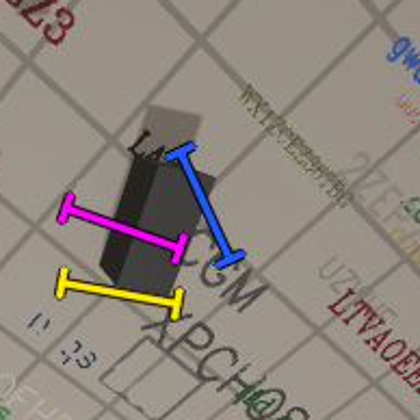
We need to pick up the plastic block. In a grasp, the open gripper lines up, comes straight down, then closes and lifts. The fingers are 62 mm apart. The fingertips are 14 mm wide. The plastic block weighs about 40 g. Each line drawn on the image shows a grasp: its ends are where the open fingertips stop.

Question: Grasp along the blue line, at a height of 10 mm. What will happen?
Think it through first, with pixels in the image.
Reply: Open fingertips: (180, 151) and (229, 259)
Way in: clear.
The fingers overlap it by 20 mm from their tips.
They meet a corner or a slope.
That's too steep for friction to hold.
Answer: It slips out as the fingers close.
